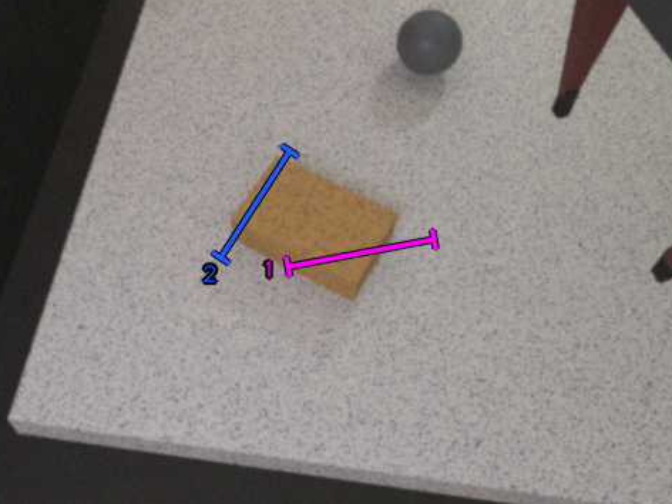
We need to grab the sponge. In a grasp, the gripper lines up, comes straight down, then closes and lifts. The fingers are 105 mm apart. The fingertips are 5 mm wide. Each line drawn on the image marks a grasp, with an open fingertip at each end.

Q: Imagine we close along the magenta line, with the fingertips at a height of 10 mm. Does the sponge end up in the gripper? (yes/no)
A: no
